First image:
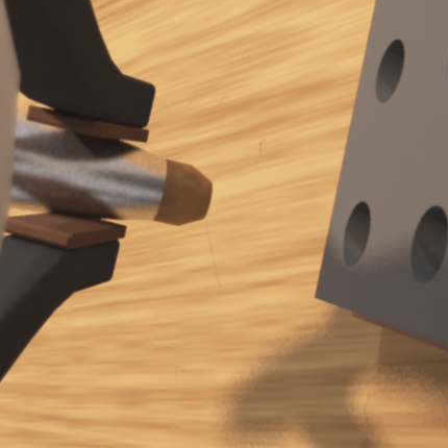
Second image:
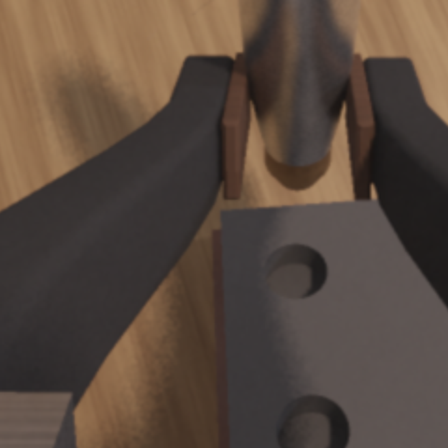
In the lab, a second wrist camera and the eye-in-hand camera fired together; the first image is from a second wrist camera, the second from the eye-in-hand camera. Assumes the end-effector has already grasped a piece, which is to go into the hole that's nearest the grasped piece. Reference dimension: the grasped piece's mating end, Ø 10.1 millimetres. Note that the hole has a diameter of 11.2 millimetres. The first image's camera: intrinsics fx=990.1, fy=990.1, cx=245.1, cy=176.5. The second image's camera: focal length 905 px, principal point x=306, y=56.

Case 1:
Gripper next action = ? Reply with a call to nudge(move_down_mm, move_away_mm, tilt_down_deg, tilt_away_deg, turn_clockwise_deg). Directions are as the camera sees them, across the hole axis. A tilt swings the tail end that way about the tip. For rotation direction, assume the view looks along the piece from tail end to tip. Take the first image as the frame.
nudge(0.1, 0.0, 0, 0, 0)
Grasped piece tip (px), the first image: x=206, y=200
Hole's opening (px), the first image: x=356, y=233
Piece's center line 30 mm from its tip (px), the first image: x=21, y=159
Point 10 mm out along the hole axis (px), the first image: x=301, y=221
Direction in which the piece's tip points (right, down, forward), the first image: [0.94, 0.21, 0.25]
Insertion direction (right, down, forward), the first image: [0.94, 0.21, 0.25]
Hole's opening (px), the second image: x=295, y=270
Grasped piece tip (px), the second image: x=297, y=174
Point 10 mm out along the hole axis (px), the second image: x=295, y=237
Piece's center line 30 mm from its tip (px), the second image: x=298, y=29
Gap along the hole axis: 2.7 cm
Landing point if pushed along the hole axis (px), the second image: x=296, y=270
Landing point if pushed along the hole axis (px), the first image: x=356, y=232
